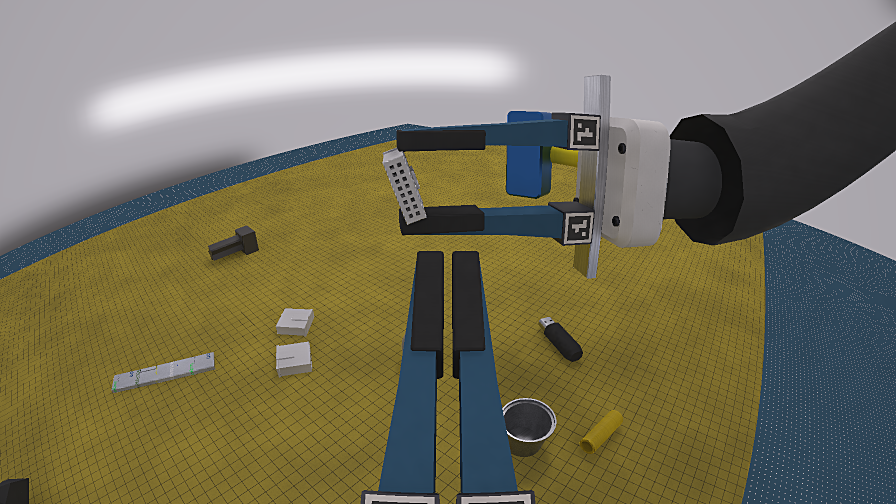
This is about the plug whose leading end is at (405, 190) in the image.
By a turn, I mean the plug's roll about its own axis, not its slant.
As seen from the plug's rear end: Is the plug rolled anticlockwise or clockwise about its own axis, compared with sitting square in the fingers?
Clockwise
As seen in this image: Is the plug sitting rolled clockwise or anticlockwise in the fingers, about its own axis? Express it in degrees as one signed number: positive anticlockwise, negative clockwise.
19
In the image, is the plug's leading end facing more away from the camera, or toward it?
Toward
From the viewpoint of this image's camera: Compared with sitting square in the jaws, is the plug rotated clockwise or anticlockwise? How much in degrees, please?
19° anticlockwise
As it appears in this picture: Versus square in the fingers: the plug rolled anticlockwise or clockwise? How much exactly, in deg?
19° anticlockwise
